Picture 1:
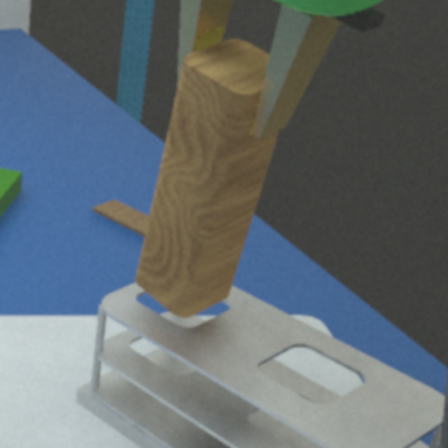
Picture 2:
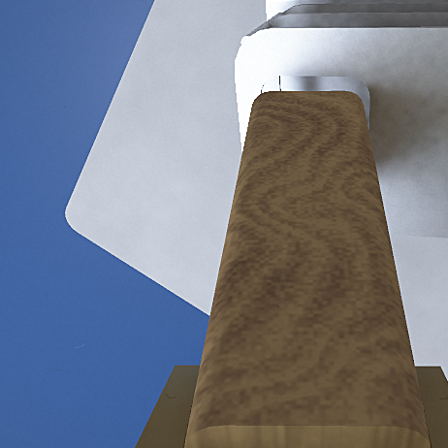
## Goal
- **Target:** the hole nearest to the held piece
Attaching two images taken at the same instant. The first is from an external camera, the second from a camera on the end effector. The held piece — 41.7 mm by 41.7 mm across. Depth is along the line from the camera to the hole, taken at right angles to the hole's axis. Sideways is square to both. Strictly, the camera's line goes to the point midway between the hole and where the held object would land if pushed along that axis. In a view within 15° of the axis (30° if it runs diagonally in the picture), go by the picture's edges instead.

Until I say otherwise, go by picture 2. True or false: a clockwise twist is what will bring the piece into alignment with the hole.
False
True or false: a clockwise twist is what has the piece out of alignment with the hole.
True
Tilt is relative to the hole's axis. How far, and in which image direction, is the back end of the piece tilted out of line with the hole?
12° to the right
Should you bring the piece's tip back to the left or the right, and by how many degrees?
The right, 12°
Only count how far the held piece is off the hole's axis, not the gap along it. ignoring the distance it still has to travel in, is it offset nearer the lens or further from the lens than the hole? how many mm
further from the lens, 1.8 mm
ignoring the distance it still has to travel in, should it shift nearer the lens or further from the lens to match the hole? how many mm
nearer the lens, 1.8 mm
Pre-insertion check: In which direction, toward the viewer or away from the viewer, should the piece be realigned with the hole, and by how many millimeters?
Toward the viewer, 1.8 mm
